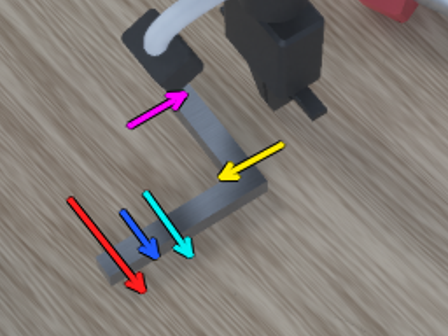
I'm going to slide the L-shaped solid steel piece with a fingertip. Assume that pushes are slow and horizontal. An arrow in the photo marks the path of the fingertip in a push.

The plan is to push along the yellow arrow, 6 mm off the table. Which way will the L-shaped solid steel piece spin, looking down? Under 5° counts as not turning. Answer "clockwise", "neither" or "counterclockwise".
neither
